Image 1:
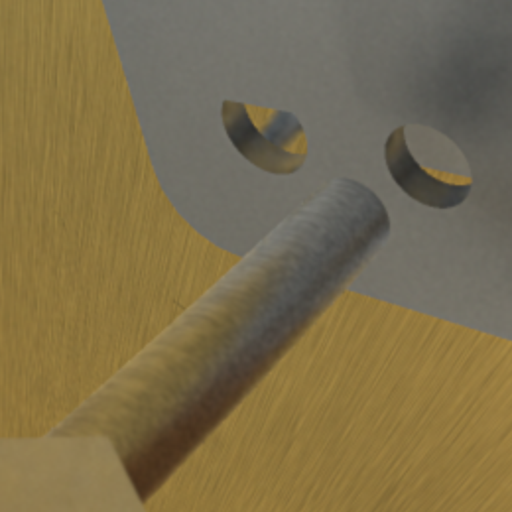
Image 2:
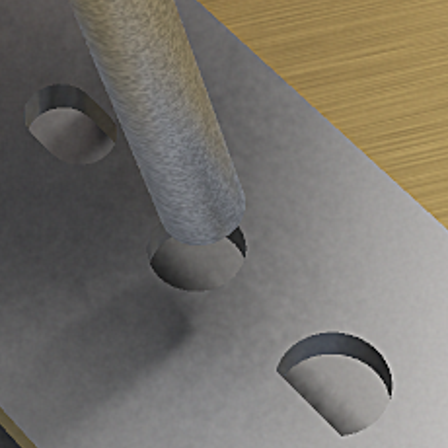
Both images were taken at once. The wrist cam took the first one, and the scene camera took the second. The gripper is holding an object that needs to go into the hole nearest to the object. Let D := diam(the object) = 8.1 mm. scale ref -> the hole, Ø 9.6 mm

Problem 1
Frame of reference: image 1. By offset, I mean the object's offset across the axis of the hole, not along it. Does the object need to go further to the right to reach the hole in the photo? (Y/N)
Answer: Y
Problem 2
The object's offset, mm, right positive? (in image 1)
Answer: -2 mm
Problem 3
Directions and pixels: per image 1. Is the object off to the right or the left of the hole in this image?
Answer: The left
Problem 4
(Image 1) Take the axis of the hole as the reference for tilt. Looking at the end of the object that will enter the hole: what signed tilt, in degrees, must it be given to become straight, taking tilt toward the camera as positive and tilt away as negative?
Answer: 10°
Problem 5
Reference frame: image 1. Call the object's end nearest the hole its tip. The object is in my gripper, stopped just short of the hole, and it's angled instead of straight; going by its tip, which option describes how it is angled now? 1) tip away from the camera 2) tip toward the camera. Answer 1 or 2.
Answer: 1
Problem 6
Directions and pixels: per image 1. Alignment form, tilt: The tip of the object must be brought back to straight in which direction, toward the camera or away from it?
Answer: The tip must be brought back 10° toward the camera.
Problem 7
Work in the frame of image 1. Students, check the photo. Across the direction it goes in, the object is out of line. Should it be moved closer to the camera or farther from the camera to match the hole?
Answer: Closer
